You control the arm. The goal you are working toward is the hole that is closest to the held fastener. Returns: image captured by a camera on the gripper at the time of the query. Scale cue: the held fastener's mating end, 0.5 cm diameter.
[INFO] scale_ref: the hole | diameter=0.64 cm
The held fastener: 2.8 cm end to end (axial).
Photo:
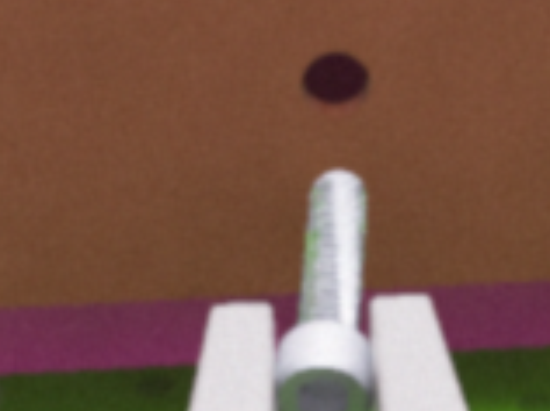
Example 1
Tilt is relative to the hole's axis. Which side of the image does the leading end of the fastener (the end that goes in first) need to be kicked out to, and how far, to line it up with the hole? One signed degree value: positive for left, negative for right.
5°

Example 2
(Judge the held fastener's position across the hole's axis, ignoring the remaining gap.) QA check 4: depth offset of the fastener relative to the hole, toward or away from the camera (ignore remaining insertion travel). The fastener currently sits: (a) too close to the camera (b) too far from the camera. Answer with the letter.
b

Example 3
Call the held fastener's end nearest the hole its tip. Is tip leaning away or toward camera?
toward
